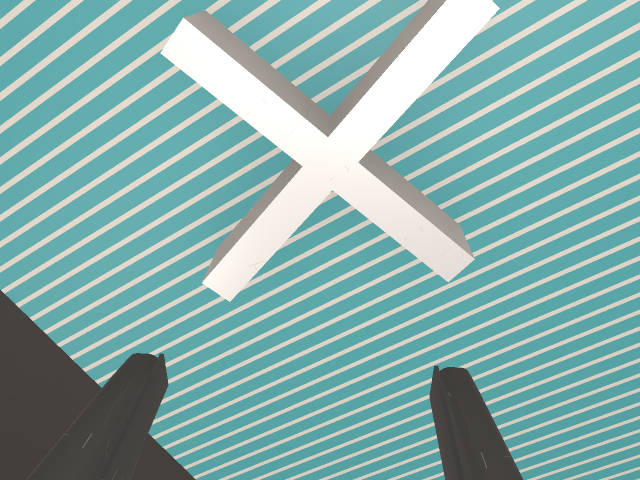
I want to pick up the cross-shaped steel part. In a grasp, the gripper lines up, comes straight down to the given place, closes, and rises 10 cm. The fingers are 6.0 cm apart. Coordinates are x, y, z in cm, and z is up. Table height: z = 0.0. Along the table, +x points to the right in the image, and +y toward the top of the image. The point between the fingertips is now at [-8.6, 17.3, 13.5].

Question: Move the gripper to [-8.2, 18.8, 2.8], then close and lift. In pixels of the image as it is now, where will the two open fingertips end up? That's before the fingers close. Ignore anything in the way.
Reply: [251, 157] and [403, 162]

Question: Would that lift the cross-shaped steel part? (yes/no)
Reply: yes
